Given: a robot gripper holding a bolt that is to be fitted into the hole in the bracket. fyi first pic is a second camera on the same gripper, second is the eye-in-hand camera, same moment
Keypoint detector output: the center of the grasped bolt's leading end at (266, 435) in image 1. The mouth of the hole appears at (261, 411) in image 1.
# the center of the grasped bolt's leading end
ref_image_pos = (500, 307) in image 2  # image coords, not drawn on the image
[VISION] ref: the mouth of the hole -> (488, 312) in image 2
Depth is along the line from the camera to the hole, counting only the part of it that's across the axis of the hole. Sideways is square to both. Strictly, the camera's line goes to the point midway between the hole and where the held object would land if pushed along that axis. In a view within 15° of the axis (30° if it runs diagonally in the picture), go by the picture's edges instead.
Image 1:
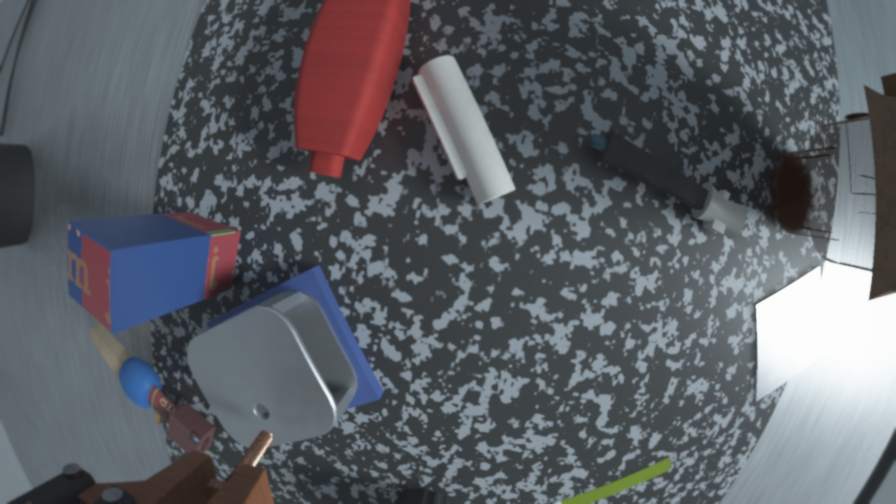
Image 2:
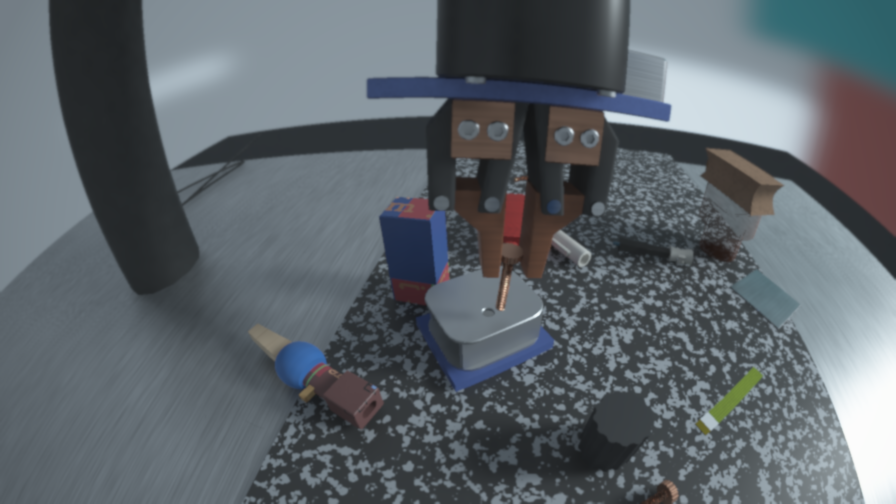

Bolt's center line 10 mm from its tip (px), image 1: (252, 456)
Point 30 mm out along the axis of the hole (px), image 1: (200, 472)
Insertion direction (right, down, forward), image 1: [0.08, -0.13, 0.99]
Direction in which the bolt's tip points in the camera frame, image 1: [-0.02, -0.13, 0.99]
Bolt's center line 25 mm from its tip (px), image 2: (509, 256)
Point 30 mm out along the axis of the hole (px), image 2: (489, 252)
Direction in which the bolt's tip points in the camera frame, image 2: [-0.05, 0.82, 0.57]
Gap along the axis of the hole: 6 mm
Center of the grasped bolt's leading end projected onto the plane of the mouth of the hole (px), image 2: (499, 317)
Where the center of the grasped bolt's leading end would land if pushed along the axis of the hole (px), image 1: (276, 424)
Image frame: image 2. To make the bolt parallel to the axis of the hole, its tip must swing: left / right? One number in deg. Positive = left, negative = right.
-5.7
